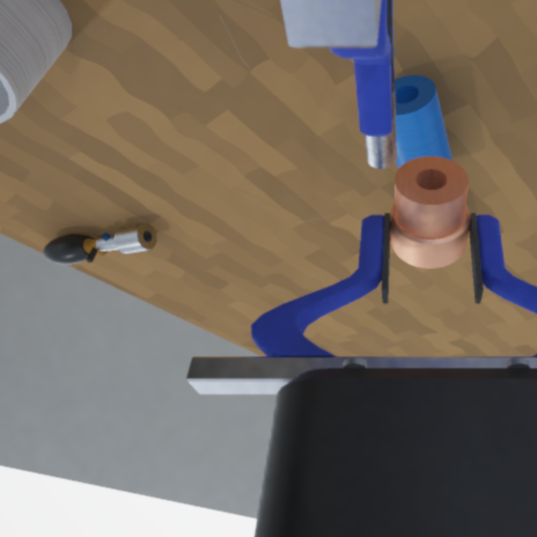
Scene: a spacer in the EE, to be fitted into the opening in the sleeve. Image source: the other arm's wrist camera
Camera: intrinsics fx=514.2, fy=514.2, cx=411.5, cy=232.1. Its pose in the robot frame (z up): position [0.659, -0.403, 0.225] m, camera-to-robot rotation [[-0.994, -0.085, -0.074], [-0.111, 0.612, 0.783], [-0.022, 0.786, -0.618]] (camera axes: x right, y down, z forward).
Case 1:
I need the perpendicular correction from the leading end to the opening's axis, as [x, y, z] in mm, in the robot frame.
[-13.0, -1.7, 2.9]
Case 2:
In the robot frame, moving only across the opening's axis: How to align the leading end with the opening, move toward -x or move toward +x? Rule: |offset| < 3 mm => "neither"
-x
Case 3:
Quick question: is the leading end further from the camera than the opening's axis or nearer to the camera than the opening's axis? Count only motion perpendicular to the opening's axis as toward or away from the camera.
further
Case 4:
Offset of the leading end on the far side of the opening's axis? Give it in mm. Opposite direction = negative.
3.4
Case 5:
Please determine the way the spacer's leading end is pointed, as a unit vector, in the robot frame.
[-0.10, 0.99, -0.11]
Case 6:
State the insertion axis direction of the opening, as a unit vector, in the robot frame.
[-0.11, 0.99, 0.09]
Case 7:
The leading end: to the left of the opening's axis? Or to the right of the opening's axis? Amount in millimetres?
13.0 mm left
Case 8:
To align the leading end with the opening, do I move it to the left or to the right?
right
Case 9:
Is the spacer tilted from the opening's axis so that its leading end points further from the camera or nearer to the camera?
further
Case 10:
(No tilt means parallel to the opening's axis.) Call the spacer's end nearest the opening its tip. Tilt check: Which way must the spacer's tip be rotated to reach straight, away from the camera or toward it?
The tip must be rotated 12° toward the camera.
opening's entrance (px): (431, 179)
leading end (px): (381, 156)
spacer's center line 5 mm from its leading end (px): (380, 143)
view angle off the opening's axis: 49°
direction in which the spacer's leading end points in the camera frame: [0.00, 0.52, 0.85]
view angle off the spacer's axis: 40°
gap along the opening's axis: 4.9 mm
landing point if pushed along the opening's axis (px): (382, 171)
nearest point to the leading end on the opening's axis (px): (431, 164)
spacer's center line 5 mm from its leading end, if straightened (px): (380, 141)
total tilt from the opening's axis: 12°
